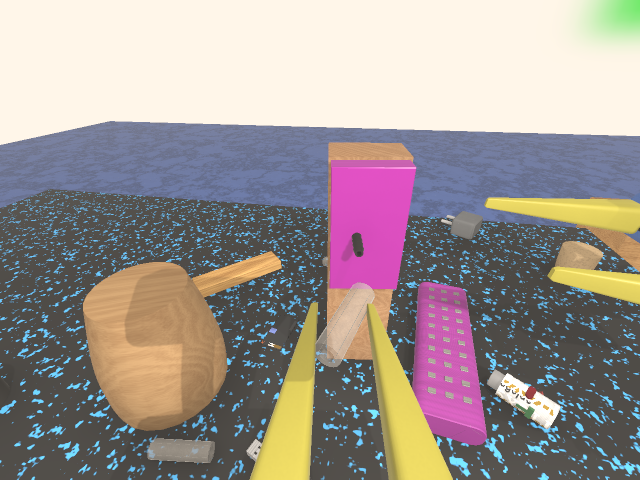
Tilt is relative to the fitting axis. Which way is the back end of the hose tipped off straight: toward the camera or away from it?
The back end is tipped toward the camera.
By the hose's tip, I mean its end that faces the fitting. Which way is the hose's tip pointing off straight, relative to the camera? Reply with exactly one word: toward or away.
away
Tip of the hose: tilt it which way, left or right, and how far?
25° to the left
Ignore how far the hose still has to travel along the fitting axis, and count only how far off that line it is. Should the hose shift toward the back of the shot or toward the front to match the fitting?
Toward the front
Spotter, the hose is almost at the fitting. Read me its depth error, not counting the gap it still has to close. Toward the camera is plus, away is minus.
-2.4 mm
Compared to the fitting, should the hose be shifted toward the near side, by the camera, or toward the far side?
Toward the near side, 2.4 mm.
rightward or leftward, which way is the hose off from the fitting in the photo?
leftward
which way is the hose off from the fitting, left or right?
left
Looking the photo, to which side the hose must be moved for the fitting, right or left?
Right
